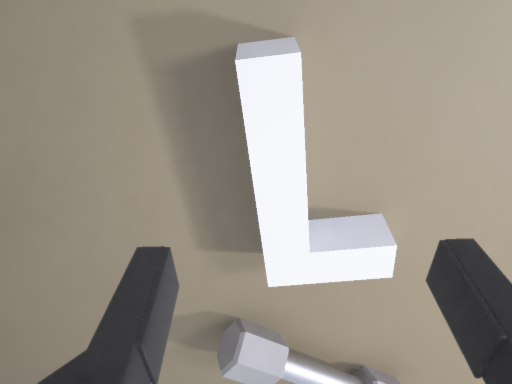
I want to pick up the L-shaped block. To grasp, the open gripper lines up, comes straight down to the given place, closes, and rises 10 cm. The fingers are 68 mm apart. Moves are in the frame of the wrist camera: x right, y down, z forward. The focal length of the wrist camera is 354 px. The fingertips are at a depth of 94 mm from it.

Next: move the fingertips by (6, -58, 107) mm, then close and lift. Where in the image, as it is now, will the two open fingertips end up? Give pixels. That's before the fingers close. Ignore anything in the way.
(228, 124) and (348, 121)

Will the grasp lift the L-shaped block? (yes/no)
yes

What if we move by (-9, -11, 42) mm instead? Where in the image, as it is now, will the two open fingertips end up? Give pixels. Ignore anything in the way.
(176, 215) and (352, 211)

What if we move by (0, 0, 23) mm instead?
(191, 252) and (396, 246)
